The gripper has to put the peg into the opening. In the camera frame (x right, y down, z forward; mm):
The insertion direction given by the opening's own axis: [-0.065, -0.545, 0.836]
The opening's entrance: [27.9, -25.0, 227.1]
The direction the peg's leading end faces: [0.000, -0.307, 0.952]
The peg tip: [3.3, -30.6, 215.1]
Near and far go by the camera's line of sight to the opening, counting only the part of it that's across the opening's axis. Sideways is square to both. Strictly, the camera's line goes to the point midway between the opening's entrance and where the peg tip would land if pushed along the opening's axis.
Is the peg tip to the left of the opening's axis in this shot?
Yes
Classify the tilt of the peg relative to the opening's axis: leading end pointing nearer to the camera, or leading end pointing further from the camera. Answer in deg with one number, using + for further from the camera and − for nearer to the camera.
+16
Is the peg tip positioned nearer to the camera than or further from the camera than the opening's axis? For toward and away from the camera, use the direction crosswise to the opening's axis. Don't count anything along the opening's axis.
Nearer
